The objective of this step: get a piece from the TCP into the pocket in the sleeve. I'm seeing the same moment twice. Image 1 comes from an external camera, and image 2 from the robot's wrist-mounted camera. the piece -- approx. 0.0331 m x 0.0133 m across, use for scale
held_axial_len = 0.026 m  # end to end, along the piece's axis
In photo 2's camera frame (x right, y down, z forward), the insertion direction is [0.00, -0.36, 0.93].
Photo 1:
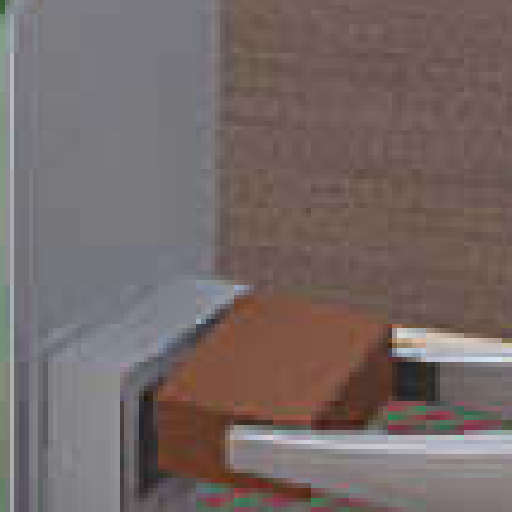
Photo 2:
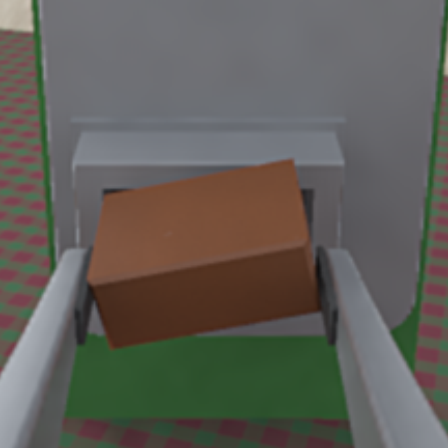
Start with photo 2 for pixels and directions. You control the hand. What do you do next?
Tilt the piece's rear end 2 degrees toward the viewer, pivoting on its leading end. Twist it 13 degrees clockwise, as seen from its rear end. Shift the piece 5.7 mm away from the viewer. Then slide it straight in.

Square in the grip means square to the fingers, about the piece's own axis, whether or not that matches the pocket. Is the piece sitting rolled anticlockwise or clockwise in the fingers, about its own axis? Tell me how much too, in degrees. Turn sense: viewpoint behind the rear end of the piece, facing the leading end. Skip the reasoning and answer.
anticlockwise, 13 degrees

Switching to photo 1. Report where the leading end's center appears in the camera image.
(197, 378)

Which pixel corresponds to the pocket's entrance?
(189, 411)

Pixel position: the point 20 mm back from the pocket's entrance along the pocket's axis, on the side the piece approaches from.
(308, 431)

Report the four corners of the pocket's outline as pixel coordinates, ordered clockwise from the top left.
(137, 394), (240, 324), (237, 428), (136, 502)

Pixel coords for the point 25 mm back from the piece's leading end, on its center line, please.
(347, 409)

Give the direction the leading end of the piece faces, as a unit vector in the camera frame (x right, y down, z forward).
[-0.86, -0.22, 0.46]

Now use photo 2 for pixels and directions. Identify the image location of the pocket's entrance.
(208, 231)

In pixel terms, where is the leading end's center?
(206, 207)

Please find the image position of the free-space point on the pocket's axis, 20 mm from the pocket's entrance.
(208, 297)

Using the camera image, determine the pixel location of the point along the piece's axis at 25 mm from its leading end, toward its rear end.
(205, 295)

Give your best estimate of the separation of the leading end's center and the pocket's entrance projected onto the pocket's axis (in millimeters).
1.4 mm

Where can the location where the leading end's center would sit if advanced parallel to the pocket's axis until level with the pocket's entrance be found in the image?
(206, 203)

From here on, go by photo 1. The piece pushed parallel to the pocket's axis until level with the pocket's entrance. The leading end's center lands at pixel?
(189, 377)
